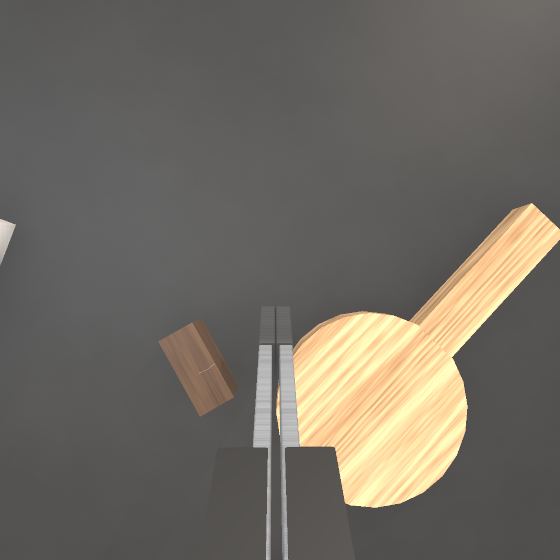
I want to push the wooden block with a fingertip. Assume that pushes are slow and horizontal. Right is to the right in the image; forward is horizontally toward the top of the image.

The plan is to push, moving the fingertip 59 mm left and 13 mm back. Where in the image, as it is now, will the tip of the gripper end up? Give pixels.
[167, 346]

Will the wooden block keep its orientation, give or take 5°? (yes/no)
no
